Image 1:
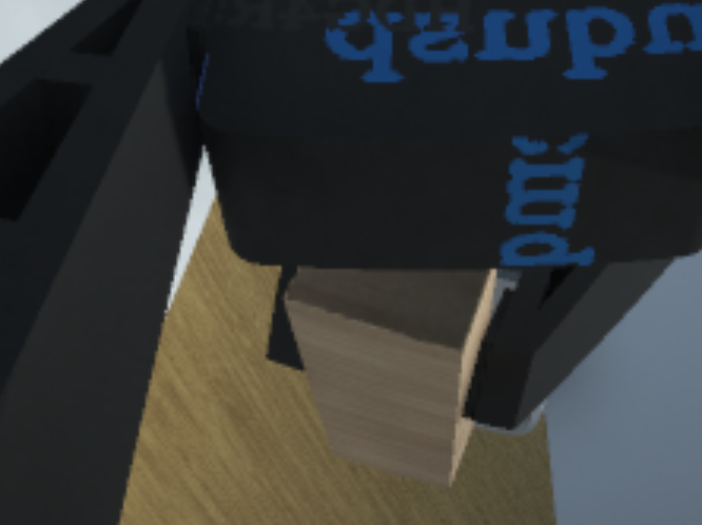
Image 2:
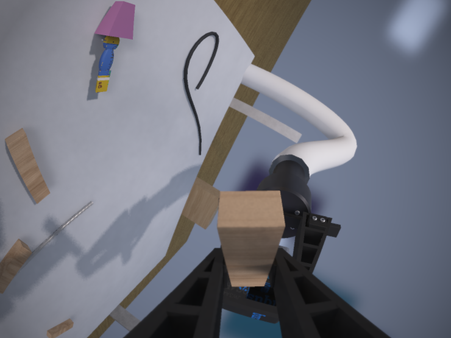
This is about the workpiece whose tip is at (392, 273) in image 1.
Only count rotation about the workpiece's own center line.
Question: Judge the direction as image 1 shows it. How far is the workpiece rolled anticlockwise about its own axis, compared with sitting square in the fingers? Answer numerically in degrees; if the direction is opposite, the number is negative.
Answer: -0.1
